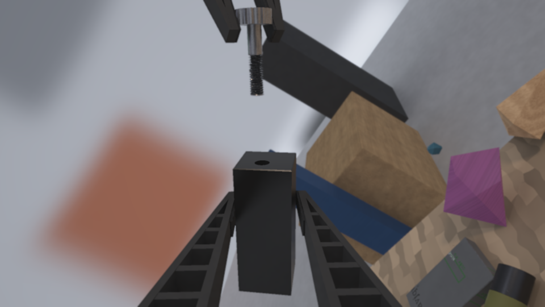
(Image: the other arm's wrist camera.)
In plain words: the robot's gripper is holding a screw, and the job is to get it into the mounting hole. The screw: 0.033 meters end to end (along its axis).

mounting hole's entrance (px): [262, 162]
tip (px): [257, 94]
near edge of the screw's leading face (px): [257, 95]
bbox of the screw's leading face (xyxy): [250, 93, 264, 95]
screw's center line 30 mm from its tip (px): [253, 17]
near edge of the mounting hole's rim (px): [262, 165]
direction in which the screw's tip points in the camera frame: [0.03, 0.95, 0.31]
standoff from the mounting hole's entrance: 29.3 mm
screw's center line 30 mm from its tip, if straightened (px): [255, 17]
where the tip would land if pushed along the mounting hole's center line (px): [258, 161]
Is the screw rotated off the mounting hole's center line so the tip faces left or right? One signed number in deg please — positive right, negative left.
1
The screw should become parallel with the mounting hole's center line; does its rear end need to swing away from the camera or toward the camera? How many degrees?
0 degrees
